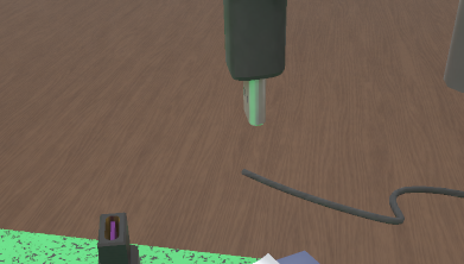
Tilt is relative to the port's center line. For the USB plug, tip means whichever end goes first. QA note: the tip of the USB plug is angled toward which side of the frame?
Right
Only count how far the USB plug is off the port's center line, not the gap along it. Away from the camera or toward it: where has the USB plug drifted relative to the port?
Toward it
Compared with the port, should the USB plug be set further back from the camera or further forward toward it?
Further back
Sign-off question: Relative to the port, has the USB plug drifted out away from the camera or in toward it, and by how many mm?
In toward the camera, 3.3 mm
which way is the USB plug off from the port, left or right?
right
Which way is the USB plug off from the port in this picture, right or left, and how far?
Right, 24.9 mm
